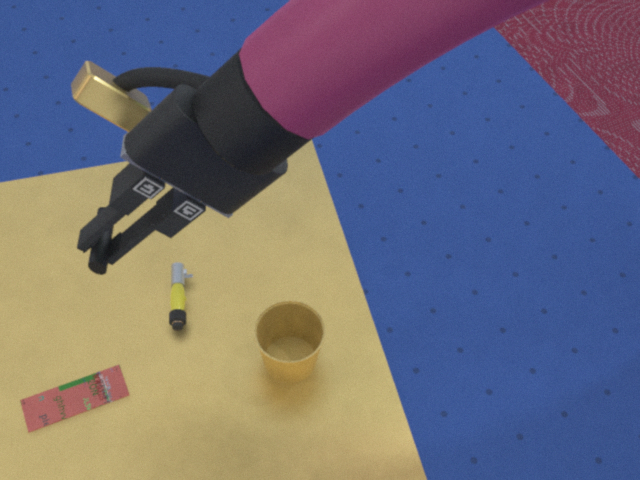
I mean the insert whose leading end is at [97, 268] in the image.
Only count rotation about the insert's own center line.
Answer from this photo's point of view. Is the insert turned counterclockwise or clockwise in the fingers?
Clockwise
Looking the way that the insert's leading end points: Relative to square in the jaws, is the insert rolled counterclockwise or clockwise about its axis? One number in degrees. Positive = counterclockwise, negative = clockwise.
24
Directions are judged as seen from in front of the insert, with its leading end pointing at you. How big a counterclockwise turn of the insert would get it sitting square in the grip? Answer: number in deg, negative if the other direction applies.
24
